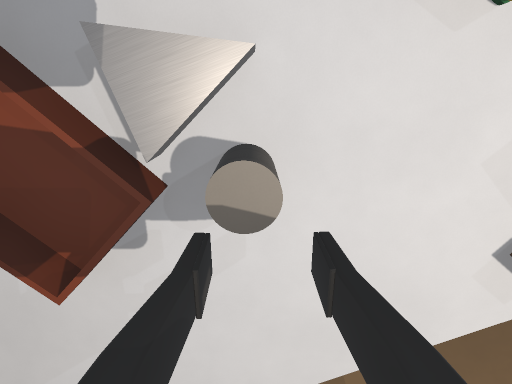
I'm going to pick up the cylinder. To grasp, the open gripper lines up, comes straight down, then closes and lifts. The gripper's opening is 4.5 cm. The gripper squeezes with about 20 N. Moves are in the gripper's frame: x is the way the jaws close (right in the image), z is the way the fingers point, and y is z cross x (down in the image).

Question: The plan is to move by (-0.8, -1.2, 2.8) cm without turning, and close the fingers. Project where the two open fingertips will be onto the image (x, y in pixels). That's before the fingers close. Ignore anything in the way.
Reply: (202, 205) and (288, 205)

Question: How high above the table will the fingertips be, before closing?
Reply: 2.8 cm

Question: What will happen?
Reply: It's held firmly, and lifts cleanly.

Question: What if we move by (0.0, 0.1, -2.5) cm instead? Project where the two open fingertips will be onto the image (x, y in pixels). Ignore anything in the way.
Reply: (202, 290) and (324, 289)

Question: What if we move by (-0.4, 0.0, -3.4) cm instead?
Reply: (186, 304) and (320, 302)

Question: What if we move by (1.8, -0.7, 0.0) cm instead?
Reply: (252, 237) and (354, 237)
